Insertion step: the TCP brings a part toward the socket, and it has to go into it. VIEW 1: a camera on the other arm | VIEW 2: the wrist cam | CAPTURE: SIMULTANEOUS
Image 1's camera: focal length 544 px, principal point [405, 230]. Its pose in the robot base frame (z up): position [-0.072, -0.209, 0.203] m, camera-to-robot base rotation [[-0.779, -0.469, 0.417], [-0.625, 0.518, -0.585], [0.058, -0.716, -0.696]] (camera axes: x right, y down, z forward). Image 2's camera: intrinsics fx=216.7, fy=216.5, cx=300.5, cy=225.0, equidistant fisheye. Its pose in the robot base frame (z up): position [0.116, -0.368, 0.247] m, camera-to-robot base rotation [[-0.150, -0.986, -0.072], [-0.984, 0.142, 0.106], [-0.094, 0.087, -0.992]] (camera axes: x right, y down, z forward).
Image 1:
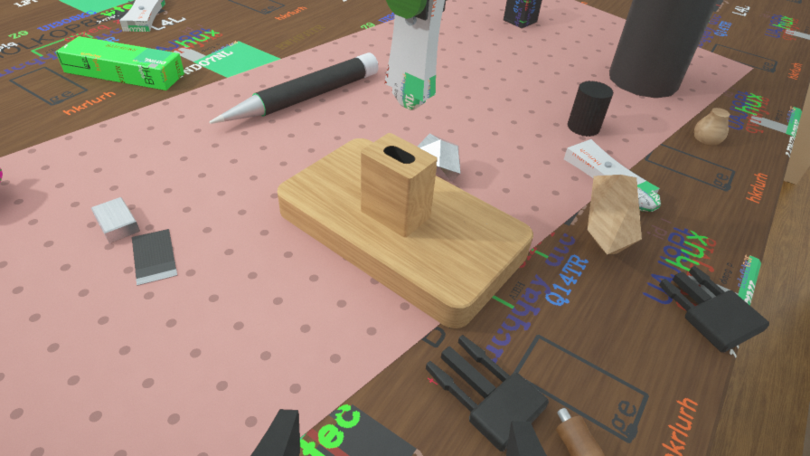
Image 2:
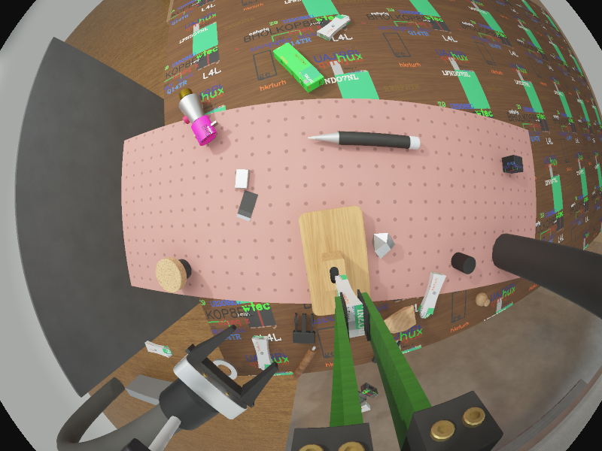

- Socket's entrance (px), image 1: [399, 154]
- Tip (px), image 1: [407, 106]
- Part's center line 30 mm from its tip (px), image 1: [415, 38]
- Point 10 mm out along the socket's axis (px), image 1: [400, 136]
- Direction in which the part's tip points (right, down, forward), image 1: [-0.10, 0.75, 0.66]
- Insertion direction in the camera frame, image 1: [-0.06, 0.72, 0.70]
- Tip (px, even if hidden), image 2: [340, 284]
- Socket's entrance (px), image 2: [334, 275]
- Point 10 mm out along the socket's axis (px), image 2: [335, 278]
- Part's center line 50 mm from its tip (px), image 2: [351, 311]
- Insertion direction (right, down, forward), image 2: [0.09, -0.09, 0.99]
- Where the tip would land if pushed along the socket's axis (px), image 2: [338, 275]
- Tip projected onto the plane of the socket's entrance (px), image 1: [404, 151]
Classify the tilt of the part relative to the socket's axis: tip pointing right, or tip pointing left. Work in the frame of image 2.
Left
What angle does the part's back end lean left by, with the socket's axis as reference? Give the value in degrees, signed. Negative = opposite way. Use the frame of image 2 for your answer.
-4
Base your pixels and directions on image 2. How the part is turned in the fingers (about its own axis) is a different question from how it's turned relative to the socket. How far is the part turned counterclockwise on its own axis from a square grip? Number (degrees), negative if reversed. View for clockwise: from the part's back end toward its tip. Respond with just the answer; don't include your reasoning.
0
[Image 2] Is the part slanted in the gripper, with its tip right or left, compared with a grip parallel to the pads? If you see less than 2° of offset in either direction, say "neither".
Left
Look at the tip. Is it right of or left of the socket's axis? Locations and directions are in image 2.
Right
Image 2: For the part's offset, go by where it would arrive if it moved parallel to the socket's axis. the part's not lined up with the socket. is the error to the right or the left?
to the right
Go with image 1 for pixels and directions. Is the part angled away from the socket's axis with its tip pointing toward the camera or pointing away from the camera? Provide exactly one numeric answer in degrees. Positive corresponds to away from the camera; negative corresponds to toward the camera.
-3
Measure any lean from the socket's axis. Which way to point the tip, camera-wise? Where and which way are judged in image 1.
Away from the camera.
